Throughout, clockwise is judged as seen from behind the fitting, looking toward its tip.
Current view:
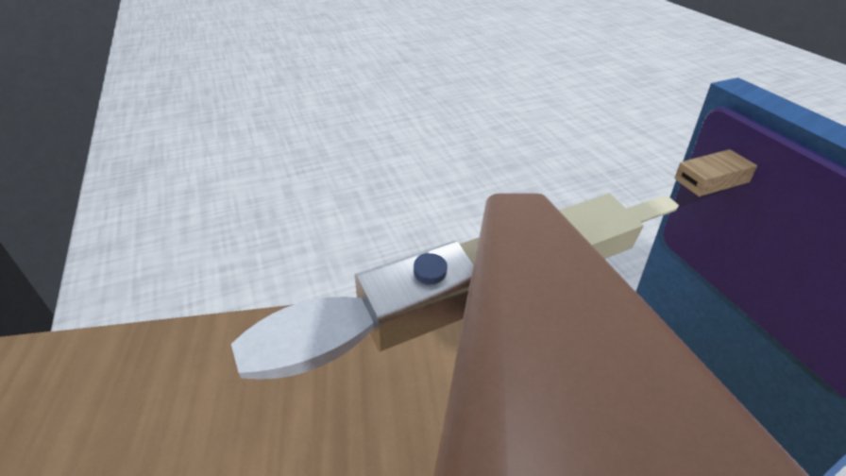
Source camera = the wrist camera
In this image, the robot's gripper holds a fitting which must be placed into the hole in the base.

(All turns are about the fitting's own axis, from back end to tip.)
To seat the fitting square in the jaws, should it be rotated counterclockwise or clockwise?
Counterclockwise
